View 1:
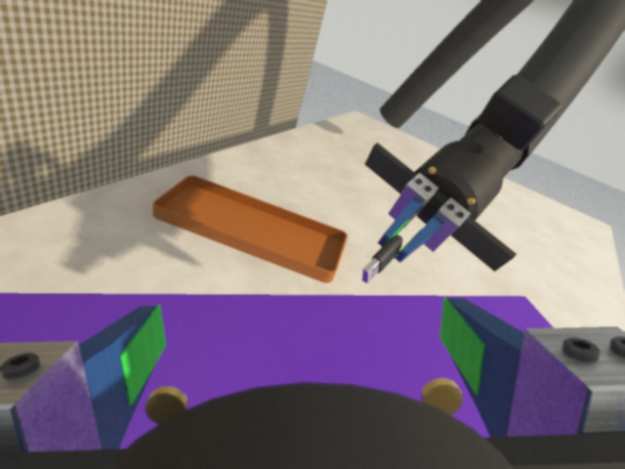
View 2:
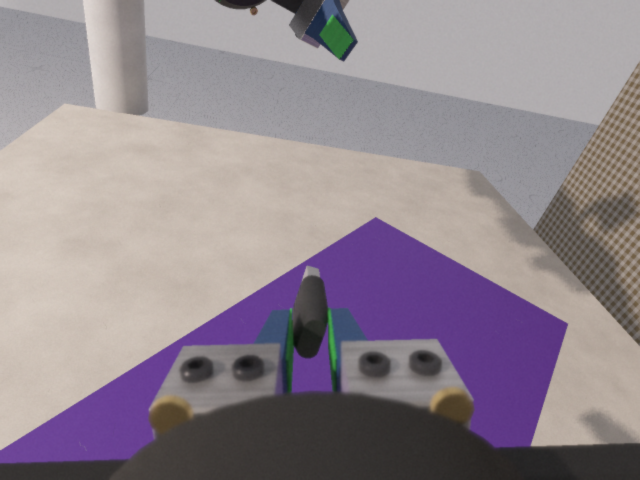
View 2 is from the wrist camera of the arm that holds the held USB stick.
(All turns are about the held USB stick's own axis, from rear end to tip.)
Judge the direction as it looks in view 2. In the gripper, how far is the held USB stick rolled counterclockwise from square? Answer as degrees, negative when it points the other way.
-19

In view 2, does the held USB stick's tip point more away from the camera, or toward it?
Away

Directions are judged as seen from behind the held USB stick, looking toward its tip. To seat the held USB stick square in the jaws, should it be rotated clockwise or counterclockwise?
Counterclockwise

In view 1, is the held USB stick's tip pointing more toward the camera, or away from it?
Toward
